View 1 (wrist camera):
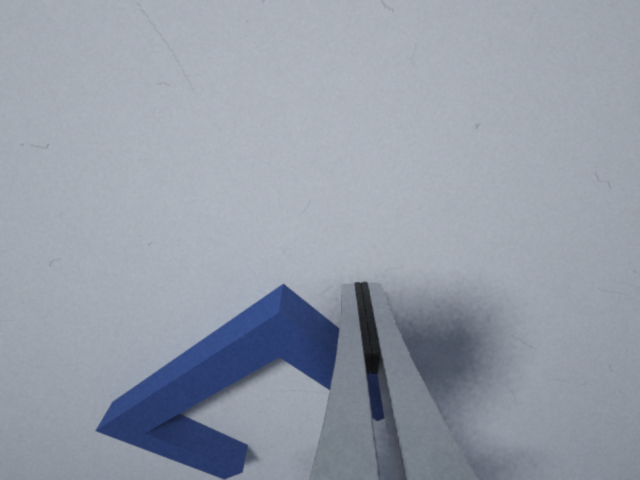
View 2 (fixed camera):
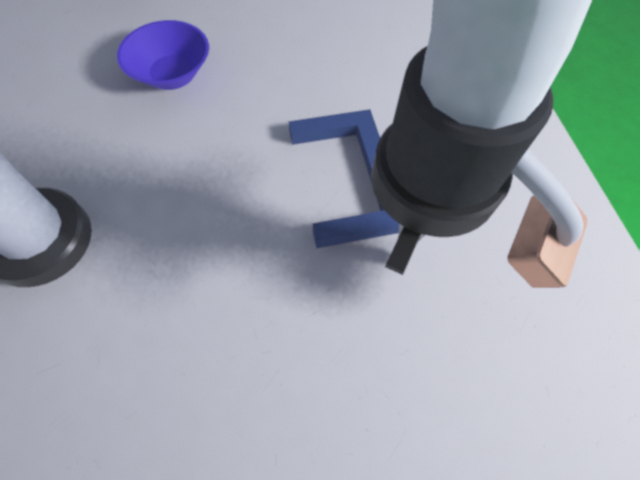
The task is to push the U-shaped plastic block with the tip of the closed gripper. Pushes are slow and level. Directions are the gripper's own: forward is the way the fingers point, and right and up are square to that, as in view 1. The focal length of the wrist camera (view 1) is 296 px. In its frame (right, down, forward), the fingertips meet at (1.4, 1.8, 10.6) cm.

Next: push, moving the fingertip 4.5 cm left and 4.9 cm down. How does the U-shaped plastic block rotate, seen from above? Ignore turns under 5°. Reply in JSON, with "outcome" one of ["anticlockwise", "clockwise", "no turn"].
{"outcome": "no turn"}

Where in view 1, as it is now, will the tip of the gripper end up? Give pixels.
(257, 372)

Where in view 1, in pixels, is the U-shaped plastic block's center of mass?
(227, 395)
